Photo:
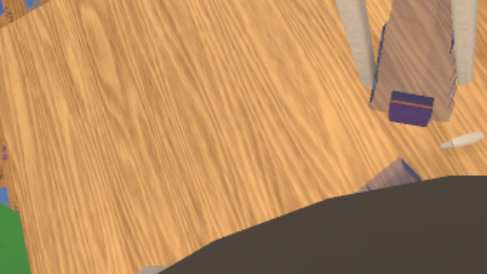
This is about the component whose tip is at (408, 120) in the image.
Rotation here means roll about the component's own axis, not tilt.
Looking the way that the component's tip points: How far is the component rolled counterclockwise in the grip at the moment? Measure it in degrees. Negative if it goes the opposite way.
18.7
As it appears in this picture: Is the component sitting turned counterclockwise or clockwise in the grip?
Clockwise
